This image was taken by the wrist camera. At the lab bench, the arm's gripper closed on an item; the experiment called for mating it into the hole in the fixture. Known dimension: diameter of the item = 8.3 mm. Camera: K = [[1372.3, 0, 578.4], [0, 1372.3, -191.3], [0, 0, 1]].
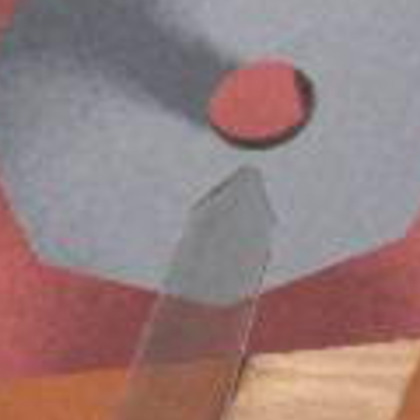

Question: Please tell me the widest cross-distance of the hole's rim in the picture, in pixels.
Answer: 110
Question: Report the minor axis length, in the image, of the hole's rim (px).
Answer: 87
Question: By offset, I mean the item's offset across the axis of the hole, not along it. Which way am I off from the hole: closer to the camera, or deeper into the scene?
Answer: Deeper into the scene.
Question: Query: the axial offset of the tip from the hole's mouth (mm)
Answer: 8.0
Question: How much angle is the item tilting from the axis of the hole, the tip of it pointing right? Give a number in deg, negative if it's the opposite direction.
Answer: 19
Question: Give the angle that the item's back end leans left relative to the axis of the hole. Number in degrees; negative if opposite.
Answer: 19
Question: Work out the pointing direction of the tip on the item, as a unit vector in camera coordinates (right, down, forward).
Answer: [0.00, -0.42, 0.91]
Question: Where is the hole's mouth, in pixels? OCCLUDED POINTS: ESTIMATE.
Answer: [262, 106]
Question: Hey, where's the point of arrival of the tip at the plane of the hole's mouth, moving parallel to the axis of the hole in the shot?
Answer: [240, 125]
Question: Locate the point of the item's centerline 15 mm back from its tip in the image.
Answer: [212, 286]
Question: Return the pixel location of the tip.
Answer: [249, 173]
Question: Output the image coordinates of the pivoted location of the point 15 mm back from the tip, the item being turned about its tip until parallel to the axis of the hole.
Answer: [268, 278]
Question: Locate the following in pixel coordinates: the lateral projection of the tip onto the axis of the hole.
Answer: [272, 153]
